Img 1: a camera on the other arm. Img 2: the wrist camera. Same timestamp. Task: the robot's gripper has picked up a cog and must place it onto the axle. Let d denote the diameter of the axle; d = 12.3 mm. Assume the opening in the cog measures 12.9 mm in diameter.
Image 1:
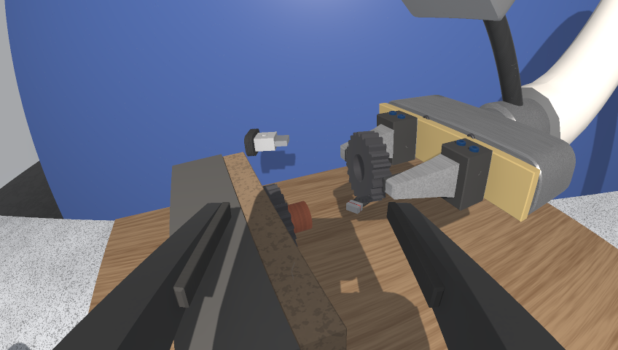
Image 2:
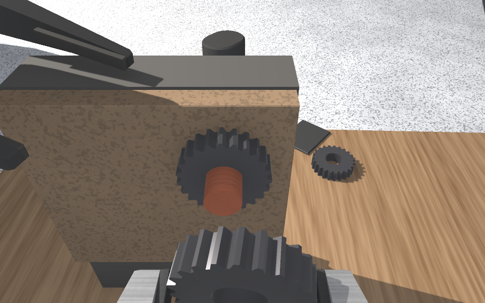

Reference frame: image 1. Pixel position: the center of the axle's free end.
(306, 214)
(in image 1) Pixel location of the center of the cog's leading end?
(358, 167)
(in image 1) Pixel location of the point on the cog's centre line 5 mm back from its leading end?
(368, 166)
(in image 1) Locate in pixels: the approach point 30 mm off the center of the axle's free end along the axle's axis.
(368, 196)
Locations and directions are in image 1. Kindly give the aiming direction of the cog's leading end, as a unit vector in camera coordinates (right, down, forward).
[-0.97, 0.11, -0.22]
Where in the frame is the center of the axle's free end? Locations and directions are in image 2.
(222, 203)
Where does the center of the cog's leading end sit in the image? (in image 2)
(245, 265)
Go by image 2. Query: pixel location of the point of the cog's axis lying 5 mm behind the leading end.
(242, 286)
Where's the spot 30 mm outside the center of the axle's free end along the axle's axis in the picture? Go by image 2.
(217, 295)
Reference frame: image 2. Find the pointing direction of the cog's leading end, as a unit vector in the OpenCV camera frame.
[0.13, -0.71, 0.70]
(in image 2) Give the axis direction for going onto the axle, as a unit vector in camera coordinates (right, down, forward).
[0.00, -0.66, 0.75]
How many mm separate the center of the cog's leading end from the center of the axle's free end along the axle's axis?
29 mm
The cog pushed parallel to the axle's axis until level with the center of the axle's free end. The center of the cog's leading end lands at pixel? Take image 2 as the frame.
(244, 176)
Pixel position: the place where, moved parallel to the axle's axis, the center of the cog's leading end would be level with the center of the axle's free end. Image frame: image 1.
(298, 182)
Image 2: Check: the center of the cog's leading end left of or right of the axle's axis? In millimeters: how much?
6 mm right
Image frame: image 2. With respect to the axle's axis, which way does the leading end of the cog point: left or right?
Right
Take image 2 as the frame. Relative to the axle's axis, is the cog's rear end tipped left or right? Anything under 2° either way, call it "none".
Left
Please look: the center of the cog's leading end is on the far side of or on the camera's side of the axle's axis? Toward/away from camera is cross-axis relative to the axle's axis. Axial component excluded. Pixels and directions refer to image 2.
Camera's side
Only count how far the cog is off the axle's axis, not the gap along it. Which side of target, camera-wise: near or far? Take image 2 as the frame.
Near.
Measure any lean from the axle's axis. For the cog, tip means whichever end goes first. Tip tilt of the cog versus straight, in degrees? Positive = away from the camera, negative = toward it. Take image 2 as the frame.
-4°
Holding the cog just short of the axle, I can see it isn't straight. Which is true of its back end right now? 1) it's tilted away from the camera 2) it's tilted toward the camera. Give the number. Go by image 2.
1
